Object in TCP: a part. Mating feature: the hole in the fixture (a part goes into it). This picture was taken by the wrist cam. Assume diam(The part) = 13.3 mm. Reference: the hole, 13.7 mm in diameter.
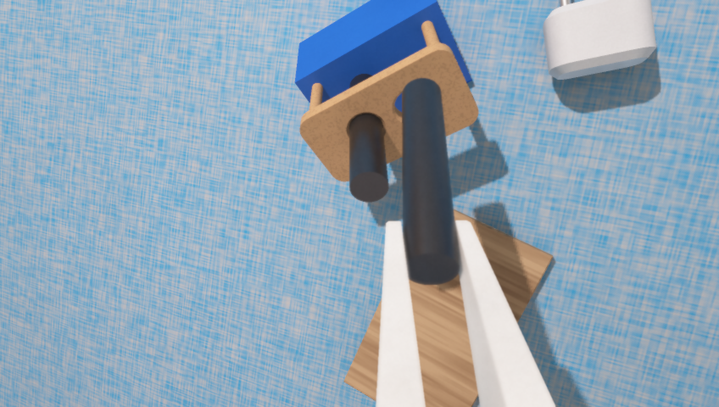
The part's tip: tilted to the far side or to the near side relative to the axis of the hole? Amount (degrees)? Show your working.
Tip at [421, 94]
50 mm back along its center line: [427, 203]
If it were straight, that would be at [443, 188]
The difference has a component of 12.2 px to the far side
At about 2.84 px/mm, that's 12.2 / 2.84 = 4.3 mm
Its rear end leans asin(4.3 / 50) = 5° that way, so its tip points to the near side
Final answer: 5° to the near side
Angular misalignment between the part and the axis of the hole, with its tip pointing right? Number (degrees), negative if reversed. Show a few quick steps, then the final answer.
Tip at [421, 94]
50 mm back along its center line: [427, 203]
If it were straight, that would be at [443, 188]
The difference has a component of 19.3 px left
At about 3.85 px/mm, that's 19.3 / 3.85 = 5.0 mm
Its rear end leans asin(5.0 / 50) = 6° that way, so its tip points right
Final answer: +6
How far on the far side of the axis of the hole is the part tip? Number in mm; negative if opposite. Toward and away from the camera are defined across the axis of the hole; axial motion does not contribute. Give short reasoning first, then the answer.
Tip at [421, 94], hole at [412, 106]
Gap along the axis ≈ 14.1 mm
Pushed straight in, it lands at [416, 76]
Its miss has a component of 28.5 px to the near side
Scale that way ≈ 2.41 px/mm
Offset = 28.5 / 2.41 = 11.8 mm
Final answer: -11.8
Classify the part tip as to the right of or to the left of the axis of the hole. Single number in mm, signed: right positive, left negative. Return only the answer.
+3.9
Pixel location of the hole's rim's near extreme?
[409, 90]
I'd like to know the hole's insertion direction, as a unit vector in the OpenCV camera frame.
[-0.01, -0.66, 0.75]
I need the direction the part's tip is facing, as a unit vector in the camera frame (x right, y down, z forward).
[0.07, -0.74, 0.67]
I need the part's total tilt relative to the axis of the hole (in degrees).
8
